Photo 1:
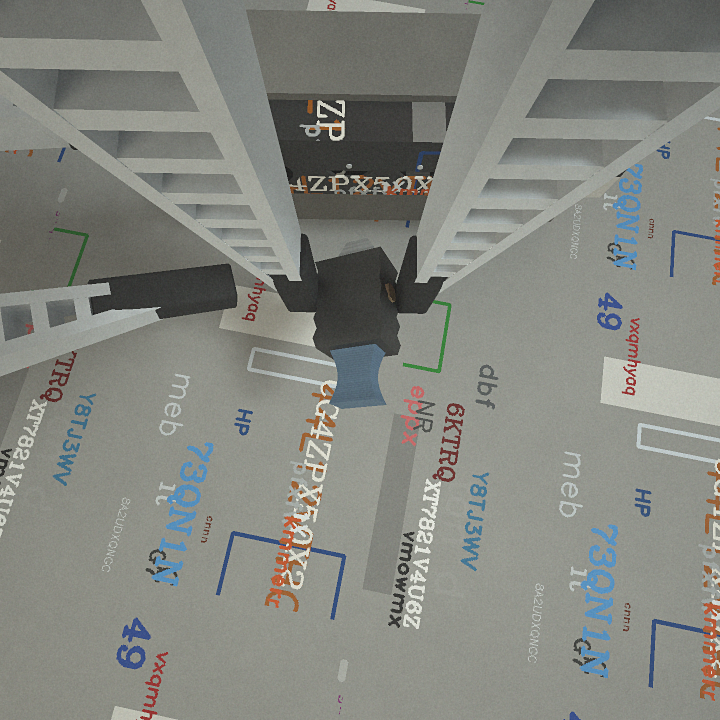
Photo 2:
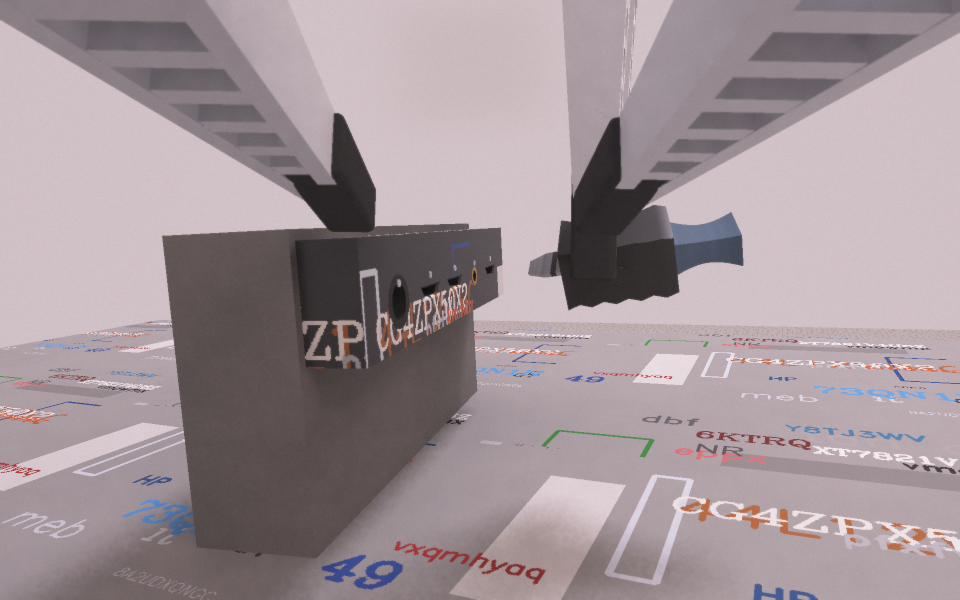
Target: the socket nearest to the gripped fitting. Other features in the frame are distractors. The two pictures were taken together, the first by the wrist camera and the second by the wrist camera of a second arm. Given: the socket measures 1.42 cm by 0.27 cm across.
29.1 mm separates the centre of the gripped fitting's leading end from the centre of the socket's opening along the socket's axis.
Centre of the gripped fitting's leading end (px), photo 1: [357, 241]
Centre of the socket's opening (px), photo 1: [349, 174]
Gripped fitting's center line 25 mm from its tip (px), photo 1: [357, 308]
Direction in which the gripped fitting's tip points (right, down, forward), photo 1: [0.00, -0.95, 0.31]
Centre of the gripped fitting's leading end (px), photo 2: [529, 269]
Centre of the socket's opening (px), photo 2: [430, 290]
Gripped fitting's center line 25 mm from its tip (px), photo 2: [617, 256]
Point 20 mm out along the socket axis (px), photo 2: [496, 289]
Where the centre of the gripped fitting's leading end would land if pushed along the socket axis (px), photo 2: [433, 272]
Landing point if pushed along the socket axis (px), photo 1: [358, 165]

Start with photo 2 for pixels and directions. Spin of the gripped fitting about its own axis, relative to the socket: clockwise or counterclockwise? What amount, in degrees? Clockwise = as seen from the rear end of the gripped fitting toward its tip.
Counterclockwise, 23.7 degrees

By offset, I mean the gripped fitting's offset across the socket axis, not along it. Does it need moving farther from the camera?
No.

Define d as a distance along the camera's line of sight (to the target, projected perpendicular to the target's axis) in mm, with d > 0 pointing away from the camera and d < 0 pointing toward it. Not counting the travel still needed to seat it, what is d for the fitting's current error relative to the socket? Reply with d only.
3

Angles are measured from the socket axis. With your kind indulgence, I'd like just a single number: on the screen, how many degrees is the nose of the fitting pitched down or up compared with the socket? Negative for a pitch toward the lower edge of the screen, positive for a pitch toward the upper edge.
-6.5°

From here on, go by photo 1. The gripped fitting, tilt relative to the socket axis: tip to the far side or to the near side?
Far side
